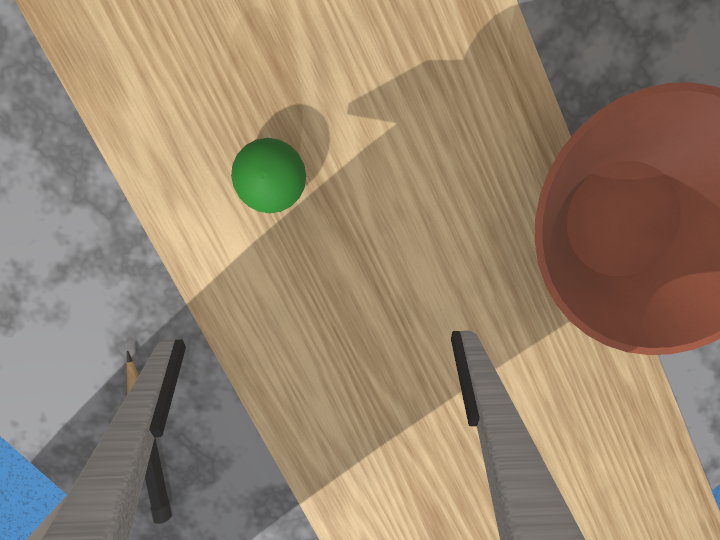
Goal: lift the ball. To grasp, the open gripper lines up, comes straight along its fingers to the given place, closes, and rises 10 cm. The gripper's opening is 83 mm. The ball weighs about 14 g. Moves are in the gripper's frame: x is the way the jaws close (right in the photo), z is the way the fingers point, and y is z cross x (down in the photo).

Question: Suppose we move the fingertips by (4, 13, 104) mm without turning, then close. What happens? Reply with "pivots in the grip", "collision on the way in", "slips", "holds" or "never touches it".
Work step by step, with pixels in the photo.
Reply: Open fingertips: (248, 184) and (420, 180)
Their height above the table: 20 mm
Way in: a finger hits the ball at (243, 194).
Answer: collision on the way in
